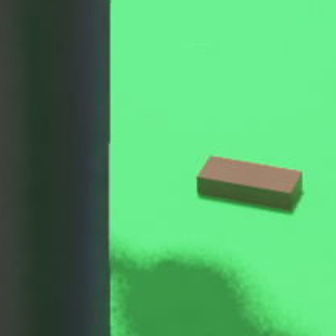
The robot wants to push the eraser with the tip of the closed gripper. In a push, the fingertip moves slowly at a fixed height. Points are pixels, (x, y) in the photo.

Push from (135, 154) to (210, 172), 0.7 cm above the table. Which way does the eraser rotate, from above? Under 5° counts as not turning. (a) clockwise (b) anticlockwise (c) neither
c
